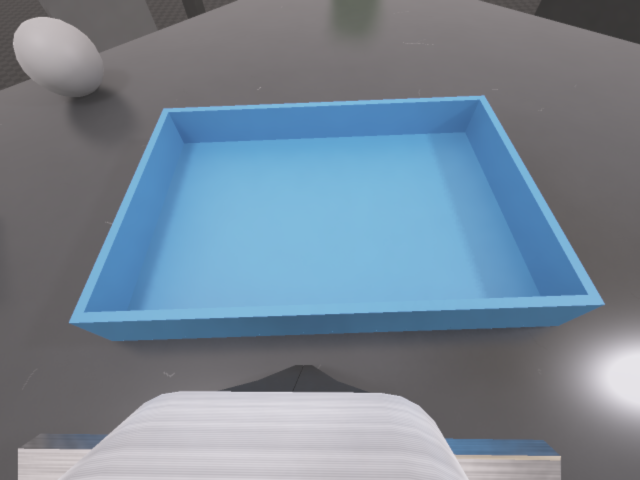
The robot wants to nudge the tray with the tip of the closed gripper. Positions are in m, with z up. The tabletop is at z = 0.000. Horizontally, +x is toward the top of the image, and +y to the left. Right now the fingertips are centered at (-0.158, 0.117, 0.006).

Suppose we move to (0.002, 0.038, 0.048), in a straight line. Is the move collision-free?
No

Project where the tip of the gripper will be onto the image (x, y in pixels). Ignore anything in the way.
(445, 55)

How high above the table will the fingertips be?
0.048 m
